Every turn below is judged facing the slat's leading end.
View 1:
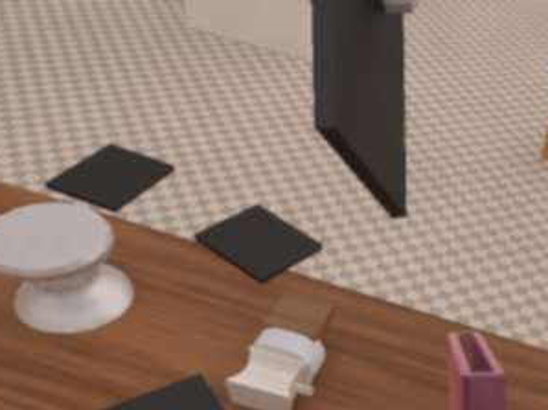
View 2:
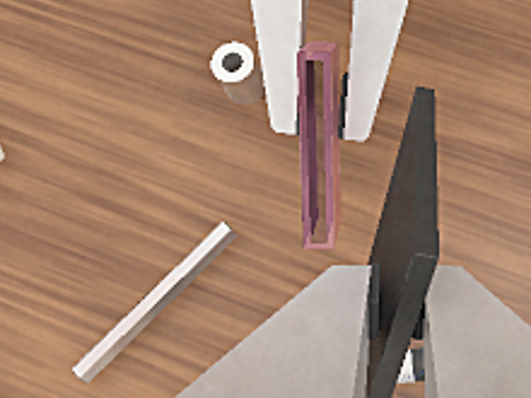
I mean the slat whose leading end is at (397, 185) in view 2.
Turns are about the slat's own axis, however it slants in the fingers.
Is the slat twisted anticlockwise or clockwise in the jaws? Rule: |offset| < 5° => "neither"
anticlockwise
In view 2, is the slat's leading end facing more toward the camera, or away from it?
away
